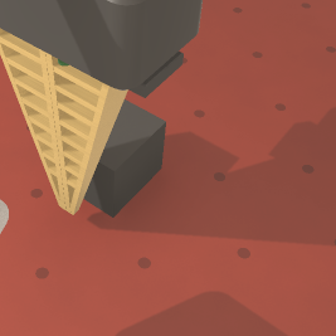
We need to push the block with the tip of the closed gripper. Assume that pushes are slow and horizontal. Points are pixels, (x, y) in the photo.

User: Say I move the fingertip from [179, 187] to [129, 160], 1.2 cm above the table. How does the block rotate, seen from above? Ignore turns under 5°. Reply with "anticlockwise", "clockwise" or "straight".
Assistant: anticlockwise
